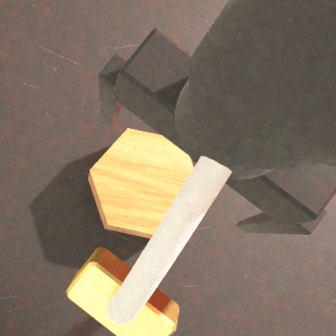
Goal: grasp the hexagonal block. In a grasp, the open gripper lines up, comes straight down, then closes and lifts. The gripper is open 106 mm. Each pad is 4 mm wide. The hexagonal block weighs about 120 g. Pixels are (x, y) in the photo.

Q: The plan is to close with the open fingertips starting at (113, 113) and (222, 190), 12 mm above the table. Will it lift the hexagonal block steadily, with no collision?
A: No.
